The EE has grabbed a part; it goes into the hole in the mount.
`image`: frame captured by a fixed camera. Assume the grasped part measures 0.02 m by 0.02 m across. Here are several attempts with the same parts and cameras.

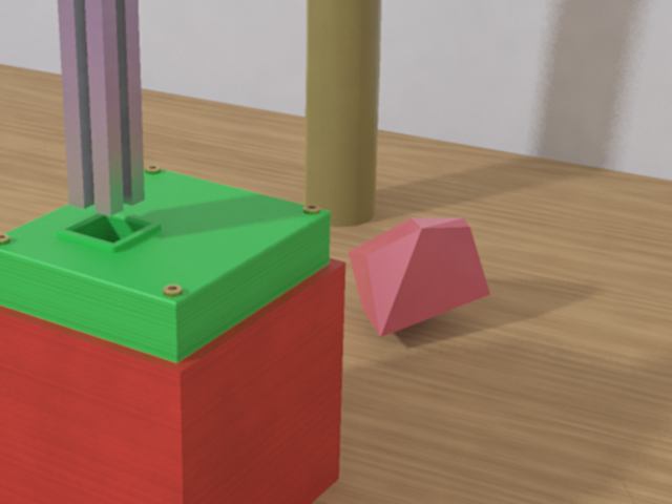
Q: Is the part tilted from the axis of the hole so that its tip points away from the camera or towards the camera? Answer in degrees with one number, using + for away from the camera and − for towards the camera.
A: 0

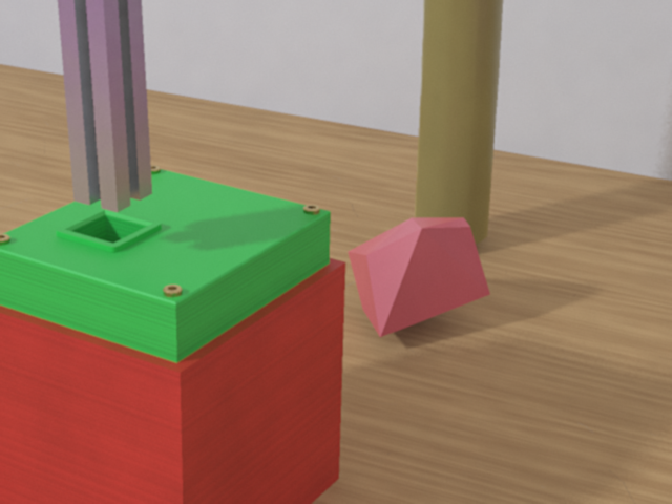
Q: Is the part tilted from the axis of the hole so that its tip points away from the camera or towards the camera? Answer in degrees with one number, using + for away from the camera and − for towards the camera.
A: 2

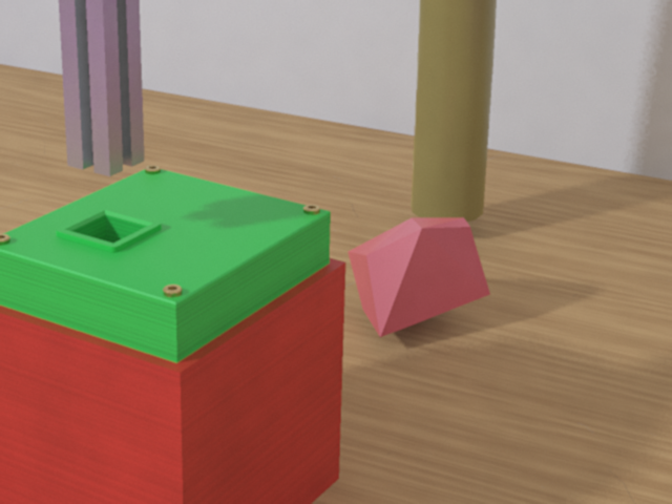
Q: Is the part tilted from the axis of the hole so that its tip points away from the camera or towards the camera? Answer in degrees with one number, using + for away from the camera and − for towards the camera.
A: 0
